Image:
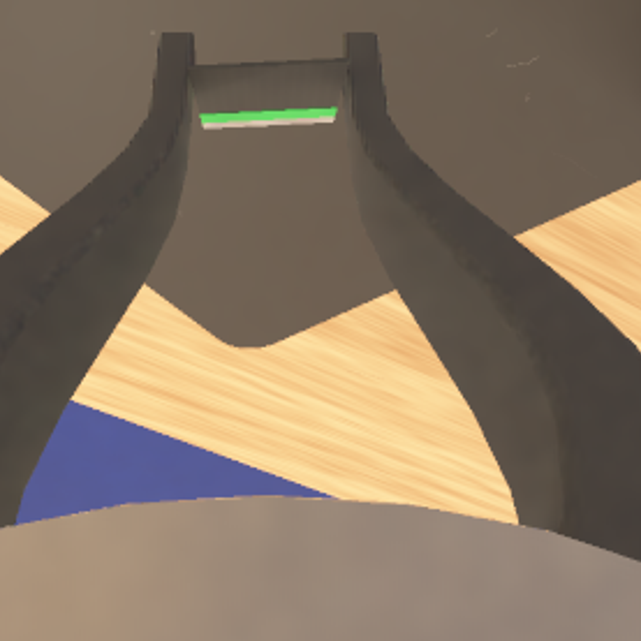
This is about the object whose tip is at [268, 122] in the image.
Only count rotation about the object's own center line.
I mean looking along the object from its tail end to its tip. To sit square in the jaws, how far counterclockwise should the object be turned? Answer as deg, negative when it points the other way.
-3

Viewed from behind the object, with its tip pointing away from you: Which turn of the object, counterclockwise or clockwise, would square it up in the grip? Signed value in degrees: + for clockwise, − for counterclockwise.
3

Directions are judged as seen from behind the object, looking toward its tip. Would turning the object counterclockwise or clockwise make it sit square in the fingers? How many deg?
clockwise, 3 degrees
